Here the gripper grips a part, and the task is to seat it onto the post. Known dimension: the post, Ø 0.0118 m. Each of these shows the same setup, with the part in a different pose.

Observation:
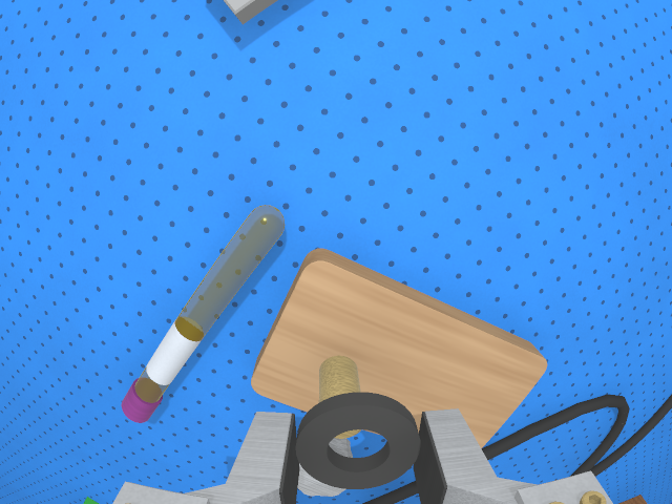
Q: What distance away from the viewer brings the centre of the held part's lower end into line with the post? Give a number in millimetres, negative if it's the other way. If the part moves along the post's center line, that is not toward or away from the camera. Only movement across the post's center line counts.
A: -2.6

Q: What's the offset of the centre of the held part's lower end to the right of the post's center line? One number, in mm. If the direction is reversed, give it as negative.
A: 3.7

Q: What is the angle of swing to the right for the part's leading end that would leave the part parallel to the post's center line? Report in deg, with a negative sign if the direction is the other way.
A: -2
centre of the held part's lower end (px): [357, 437]

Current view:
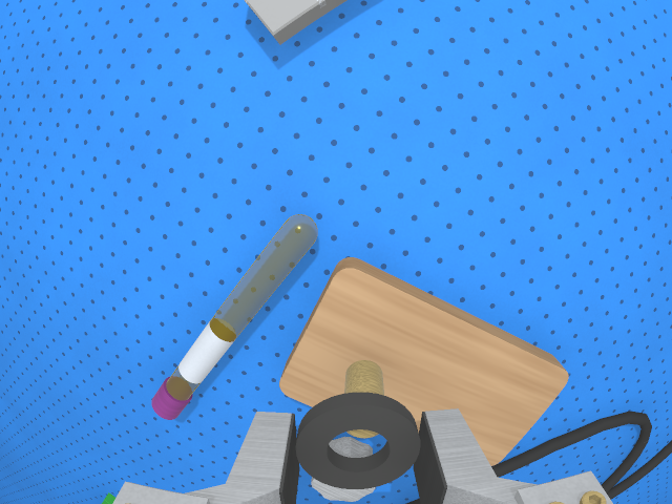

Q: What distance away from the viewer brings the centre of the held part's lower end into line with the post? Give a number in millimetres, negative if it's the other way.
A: -0.1

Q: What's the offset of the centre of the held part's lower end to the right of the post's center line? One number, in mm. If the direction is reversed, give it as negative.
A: -1.7

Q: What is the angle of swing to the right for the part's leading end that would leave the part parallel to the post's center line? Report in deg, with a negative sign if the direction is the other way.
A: 3
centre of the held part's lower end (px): [357, 437]

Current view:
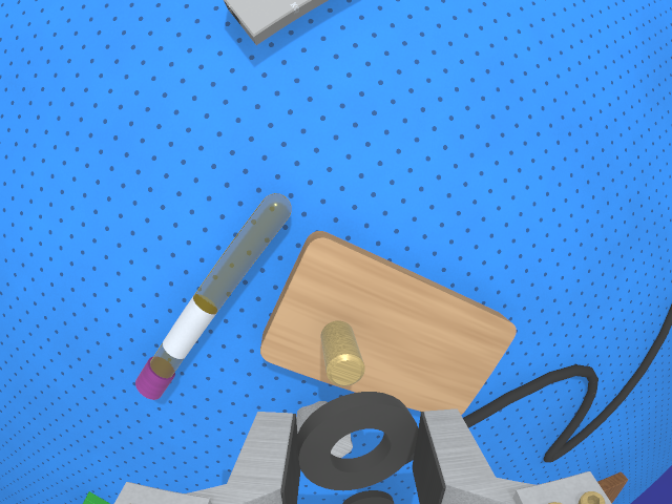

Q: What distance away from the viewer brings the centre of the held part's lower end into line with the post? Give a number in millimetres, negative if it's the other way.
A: -4.5

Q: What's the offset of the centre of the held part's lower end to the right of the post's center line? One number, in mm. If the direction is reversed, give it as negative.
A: -1.7

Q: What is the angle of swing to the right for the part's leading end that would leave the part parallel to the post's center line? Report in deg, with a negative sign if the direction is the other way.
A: 7
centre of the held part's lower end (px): [355, 437]

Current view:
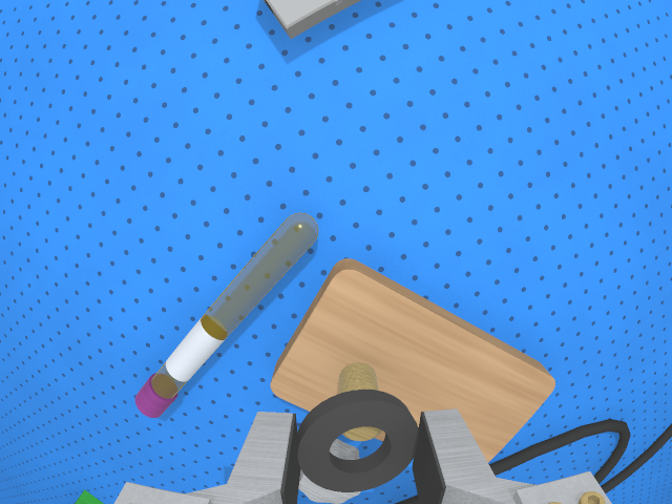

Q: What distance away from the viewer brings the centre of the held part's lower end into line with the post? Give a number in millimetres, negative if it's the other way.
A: 0.2

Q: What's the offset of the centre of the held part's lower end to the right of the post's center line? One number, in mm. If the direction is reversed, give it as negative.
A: -1.6

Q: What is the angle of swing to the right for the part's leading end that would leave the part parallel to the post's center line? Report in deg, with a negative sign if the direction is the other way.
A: 10
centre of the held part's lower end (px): [356, 438]

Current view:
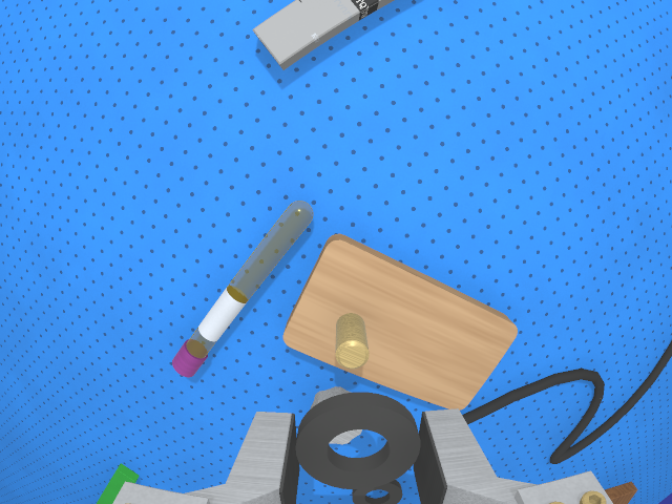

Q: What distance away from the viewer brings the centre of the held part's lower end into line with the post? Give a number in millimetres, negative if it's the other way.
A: 0.0

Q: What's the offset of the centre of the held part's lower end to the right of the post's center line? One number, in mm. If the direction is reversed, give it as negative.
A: 0.0

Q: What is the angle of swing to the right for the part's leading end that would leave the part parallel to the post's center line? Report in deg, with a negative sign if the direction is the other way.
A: 0
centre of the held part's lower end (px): [357, 437]

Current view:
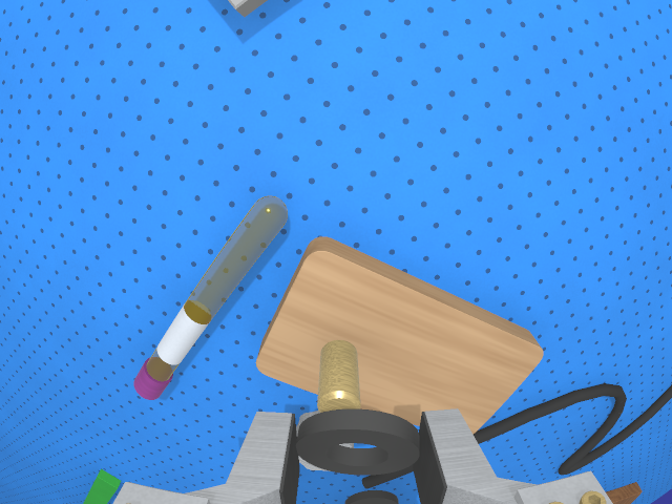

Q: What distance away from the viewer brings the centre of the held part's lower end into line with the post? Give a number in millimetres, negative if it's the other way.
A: -0.6

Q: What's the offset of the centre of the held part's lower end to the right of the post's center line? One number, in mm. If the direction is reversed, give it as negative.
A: 4.9

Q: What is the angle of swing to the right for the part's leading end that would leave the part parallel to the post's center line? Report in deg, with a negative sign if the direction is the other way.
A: -6
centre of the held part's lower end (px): [358, 436]

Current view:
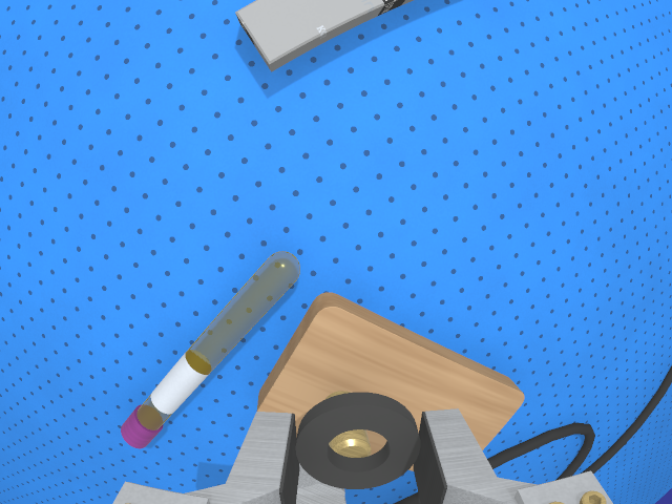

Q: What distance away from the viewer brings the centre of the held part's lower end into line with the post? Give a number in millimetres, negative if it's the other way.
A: 11.7

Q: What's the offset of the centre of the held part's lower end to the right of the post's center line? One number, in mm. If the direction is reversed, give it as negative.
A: 2.6

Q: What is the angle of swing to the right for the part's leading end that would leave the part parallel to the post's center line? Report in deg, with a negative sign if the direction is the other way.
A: -7
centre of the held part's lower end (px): [357, 437]

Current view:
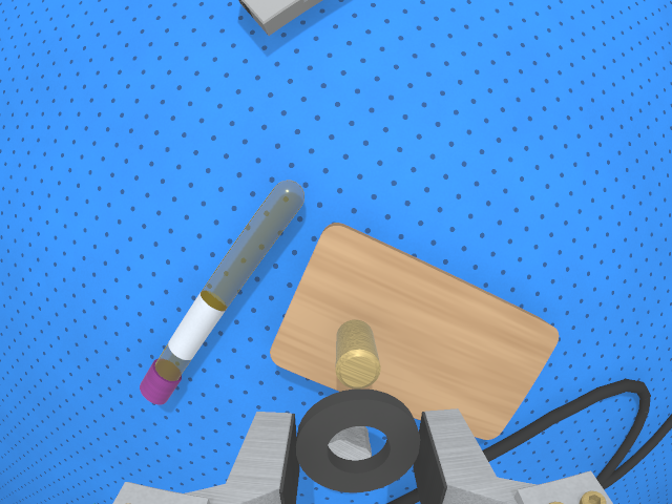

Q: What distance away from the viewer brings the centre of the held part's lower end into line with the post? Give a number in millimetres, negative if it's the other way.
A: -14.9

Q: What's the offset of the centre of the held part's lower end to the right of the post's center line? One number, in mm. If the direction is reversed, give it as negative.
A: -1.7

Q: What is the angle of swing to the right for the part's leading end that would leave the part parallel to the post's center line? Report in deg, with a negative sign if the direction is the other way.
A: 2
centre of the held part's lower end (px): [357, 438]
